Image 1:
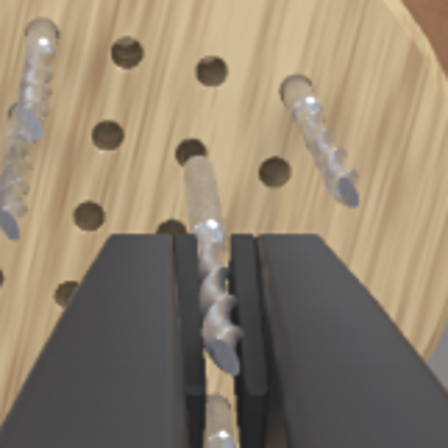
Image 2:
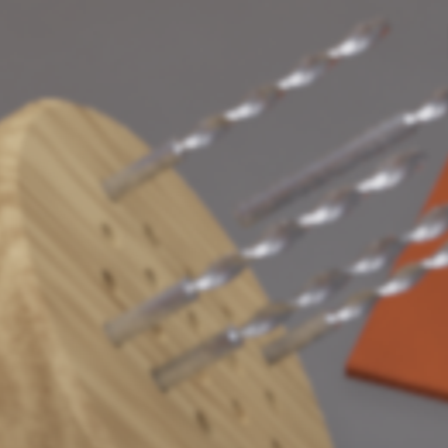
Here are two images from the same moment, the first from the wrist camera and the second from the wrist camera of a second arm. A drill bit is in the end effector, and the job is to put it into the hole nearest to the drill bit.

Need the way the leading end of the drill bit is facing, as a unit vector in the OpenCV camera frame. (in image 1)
[0.04, -0.25, 0.97]

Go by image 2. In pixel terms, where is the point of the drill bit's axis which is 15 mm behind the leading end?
(338, 161)

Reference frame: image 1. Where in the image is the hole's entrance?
(191, 154)

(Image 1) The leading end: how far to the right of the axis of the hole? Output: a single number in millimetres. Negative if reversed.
-0.1

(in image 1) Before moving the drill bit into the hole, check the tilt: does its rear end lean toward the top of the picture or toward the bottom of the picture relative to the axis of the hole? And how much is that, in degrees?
0°

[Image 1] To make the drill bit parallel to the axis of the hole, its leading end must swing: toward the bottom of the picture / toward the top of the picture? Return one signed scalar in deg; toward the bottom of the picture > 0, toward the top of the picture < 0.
0

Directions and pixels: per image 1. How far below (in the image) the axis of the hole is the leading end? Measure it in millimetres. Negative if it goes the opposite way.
-2.0

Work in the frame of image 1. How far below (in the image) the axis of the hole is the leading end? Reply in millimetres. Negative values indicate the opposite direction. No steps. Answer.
-2.0

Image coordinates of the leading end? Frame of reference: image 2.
(239, 218)

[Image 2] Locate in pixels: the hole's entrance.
(154, 279)

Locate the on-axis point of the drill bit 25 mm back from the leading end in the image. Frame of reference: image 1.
(208, 237)

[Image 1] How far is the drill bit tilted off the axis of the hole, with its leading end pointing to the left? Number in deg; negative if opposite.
-1

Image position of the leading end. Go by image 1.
(198, 170)

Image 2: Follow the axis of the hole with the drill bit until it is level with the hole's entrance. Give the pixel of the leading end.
(145, 273)

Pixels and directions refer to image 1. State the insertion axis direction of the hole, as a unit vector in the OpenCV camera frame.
[0.02, -0.25, 0.97]

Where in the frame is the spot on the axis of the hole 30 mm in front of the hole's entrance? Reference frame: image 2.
(347, 166)

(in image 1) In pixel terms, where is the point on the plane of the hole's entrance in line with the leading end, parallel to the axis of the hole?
(190, 137)

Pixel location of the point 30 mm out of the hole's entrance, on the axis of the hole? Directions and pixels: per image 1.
(208, 229)
